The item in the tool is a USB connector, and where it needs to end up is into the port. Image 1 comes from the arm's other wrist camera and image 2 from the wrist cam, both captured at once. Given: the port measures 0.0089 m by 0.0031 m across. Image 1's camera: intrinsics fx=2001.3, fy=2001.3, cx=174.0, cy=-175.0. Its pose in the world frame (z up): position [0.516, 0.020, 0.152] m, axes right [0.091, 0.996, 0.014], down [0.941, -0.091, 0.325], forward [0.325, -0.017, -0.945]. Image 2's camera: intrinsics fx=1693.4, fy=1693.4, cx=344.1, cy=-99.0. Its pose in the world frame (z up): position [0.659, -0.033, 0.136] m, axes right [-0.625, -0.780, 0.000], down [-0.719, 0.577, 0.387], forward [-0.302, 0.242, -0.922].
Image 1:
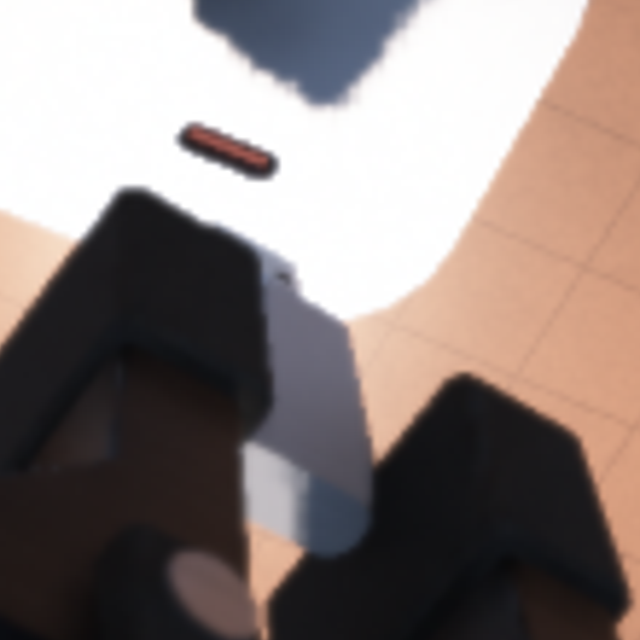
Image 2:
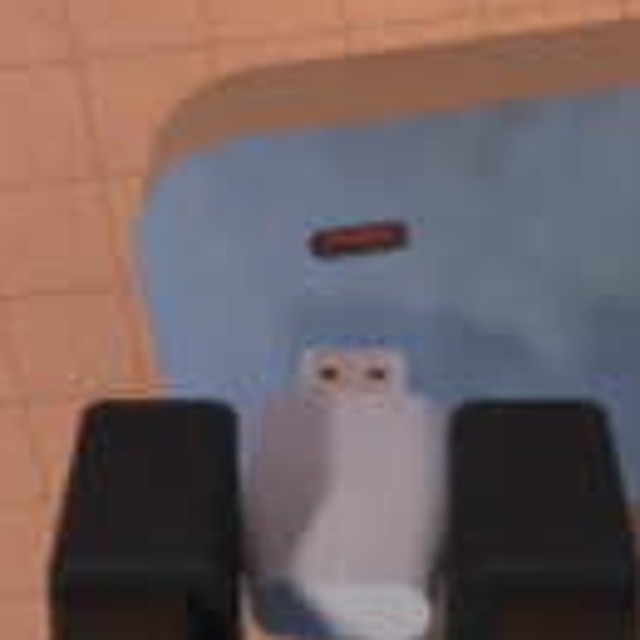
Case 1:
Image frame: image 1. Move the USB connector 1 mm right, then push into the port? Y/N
No. That move goes the wrong way. Swing the USB connector's tail end 2° toward the camera, pivoting on its tip. Roll it 8° counterclockwise, as seen from its tail end. Move the USB connector 1 mm left. Then push it straight in.
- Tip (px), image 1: (248, 251)
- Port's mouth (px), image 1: (228, 152)
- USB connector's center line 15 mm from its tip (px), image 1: (265, 382)
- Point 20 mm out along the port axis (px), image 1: (239, 290)
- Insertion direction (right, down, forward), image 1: [-0.01, -0.33, 0.95]
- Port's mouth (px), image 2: (359, 240)
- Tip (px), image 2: (354, 360)
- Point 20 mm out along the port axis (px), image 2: (361, 391)
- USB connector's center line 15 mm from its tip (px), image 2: (346, 493)
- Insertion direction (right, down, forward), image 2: [0.00, -0.39, 0.92]
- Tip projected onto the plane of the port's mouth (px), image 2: (353, 247)
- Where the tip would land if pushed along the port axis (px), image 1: (238, 148)
